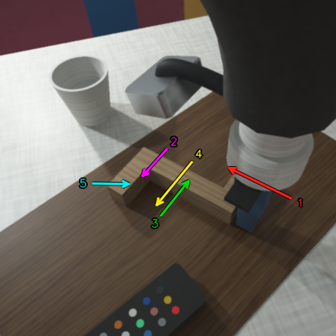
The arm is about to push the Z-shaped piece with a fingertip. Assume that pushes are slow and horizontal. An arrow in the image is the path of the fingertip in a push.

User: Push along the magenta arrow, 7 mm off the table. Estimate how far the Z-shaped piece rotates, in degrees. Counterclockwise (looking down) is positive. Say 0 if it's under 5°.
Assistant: 21
